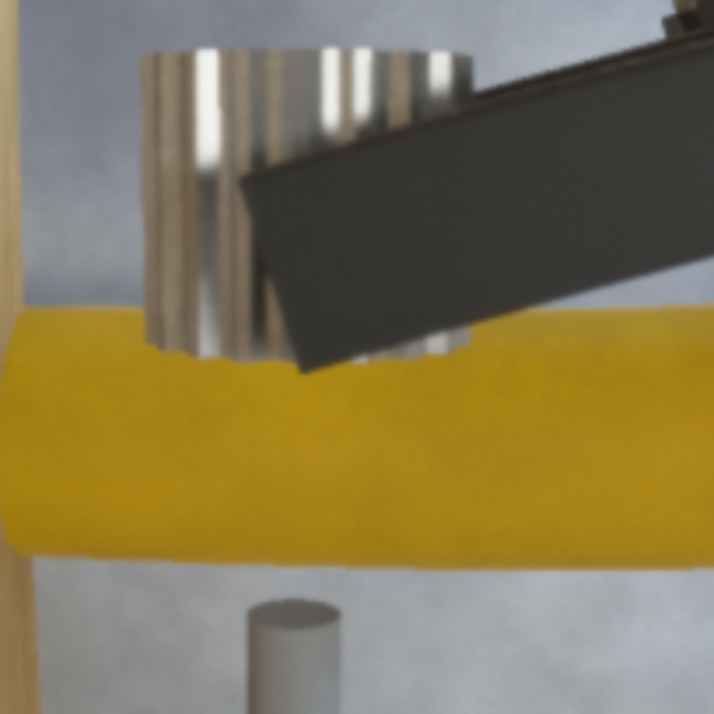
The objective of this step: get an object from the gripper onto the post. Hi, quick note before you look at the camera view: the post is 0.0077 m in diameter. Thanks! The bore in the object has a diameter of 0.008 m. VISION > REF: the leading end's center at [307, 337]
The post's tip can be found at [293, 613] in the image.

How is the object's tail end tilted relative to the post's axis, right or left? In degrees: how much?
0 degrees
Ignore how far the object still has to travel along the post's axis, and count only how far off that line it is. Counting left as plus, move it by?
1.1 mm
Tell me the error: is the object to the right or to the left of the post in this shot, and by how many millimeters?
To the right, 1.1 millimeters
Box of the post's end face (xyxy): [246, 599, 341, 629]
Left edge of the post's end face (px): [246, 613]
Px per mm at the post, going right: 12.4
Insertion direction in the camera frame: [0.00, 0.94, 0.34]
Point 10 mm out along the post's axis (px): [293, 493]
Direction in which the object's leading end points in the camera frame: [0.00, 0.94, 0.34]
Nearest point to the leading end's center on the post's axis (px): [293, 337]
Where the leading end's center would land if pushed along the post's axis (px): [307, 614]
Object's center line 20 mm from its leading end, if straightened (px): [308, 77]
